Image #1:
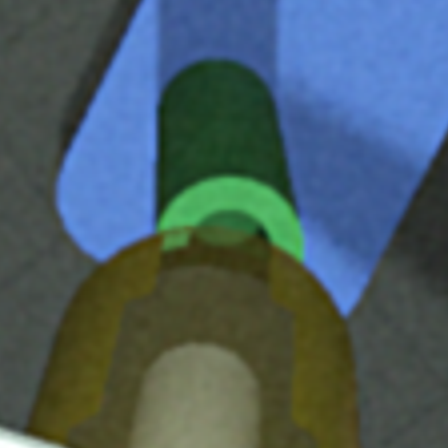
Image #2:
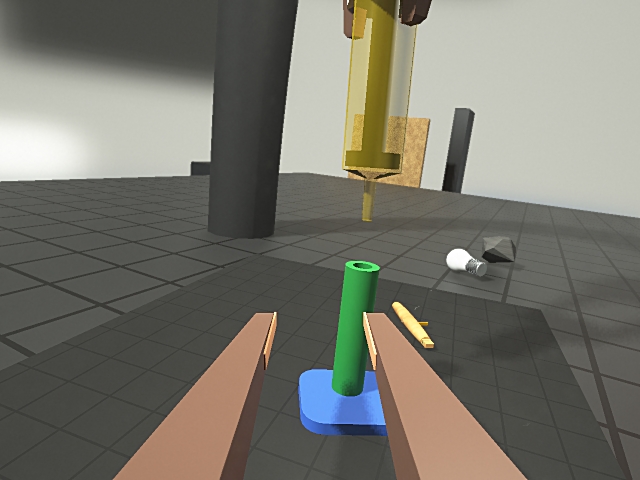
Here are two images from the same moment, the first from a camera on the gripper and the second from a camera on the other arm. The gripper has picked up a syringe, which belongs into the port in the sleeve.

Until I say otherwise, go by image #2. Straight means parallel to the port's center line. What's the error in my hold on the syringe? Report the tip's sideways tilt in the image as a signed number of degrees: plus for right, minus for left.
2°

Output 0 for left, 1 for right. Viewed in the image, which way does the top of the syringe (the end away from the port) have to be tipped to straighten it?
1

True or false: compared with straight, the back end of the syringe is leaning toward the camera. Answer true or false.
false

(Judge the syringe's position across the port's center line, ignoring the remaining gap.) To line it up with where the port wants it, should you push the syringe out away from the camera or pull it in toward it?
Pull in

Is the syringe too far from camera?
Yes
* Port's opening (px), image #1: [229, 251]
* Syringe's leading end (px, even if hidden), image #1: [212, 301]
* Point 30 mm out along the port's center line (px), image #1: [238, 350]
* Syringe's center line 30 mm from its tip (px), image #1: [197, 417]
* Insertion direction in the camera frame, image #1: [0.01, -0.24, 0.97]
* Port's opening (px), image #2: [362, 265]
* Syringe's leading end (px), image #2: [367, 220]
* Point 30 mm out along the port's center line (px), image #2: [371, 193]
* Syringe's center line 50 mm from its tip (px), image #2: [378, 92]
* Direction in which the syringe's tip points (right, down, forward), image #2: [-0.07, 0.98, 0.18]
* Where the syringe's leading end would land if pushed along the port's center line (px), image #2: [361, 264]
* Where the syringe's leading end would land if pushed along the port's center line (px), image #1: [208, 242]
